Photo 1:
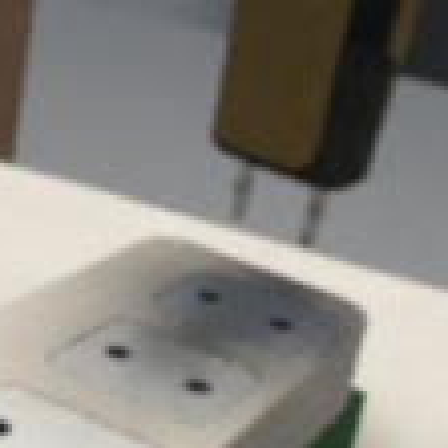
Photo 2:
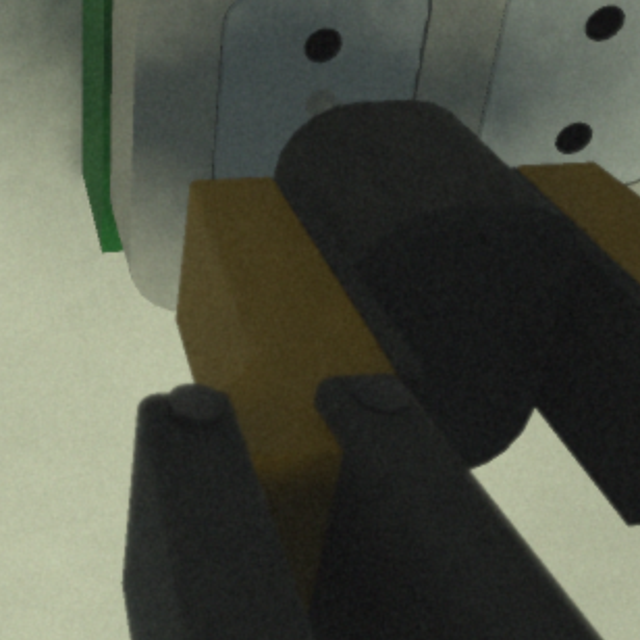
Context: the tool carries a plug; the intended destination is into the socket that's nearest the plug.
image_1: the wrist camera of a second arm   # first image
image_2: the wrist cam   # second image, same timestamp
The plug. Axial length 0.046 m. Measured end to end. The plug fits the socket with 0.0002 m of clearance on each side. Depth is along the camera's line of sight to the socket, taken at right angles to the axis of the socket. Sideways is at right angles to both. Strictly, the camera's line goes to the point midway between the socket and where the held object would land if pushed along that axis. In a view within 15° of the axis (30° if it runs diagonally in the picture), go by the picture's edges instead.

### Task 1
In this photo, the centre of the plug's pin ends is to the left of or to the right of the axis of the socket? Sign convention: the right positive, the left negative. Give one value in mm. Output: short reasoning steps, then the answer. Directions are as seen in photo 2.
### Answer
Tip at (309, 164), socket at (315, 103)
Gap along the axis ≈ 18.4 mm
Pushed straight in, it lands at (274, 107)
Its miss has a component of 36.7 px to the left
Scale that way ≈ 6.9 px/mm
Offset = 36.7 / 6.9 = 5.3 mm
Answer: -5.3
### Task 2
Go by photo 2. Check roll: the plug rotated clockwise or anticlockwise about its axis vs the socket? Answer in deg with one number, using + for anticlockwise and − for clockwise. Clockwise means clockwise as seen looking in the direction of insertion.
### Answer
-3
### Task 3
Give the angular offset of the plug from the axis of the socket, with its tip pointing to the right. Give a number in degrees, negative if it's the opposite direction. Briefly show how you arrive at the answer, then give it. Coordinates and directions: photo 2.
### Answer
Tip at (309, 164)
30 mm back along its center line: (393, 280)
If it were straight, that would be at (383, 287)
The difference has a component of 11.7 px to the right
At about 8.99 px/mm, that's 11.7 / 8.99 = 1.3 mm
Its rear end leans asin(1.3 / 30) = 2° that way, so its tip points to the left
Answer: -2
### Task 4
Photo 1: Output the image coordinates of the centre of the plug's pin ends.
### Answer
(271, 230)
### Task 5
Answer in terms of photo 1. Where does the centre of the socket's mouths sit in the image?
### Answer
(244, 310)
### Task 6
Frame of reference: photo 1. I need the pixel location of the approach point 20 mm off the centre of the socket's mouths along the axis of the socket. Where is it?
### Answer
(262, 230)
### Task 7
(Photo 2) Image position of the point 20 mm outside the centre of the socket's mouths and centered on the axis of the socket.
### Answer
(358, 166)
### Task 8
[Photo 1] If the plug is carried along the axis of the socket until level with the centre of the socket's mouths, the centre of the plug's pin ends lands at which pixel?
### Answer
(256, 303)
